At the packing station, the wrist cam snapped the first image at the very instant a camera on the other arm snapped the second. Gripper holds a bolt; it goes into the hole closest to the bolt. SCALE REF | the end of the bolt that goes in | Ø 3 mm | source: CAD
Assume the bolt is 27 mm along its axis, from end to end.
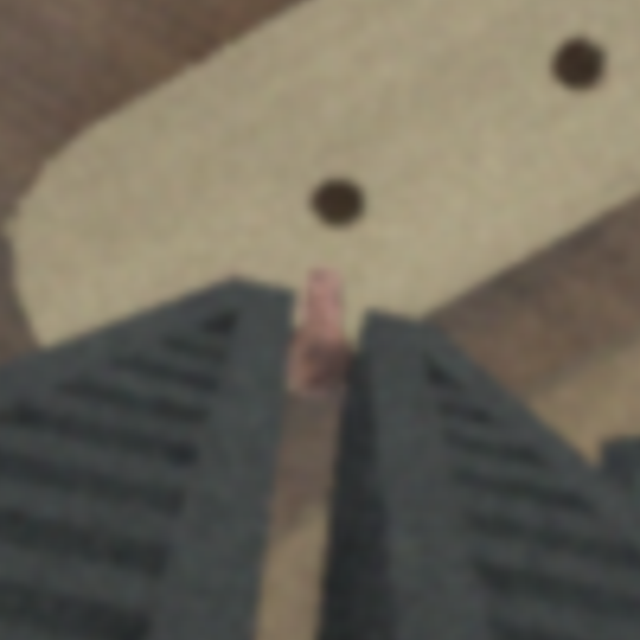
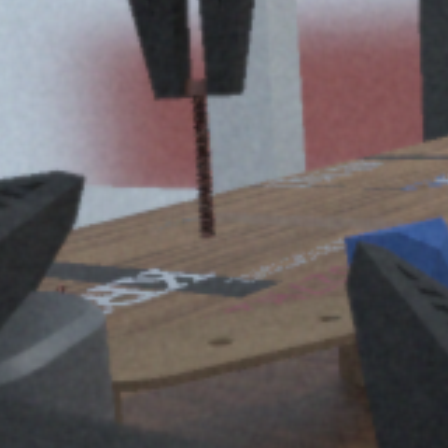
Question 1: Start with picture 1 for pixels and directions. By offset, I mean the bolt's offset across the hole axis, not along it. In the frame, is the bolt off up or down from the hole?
down
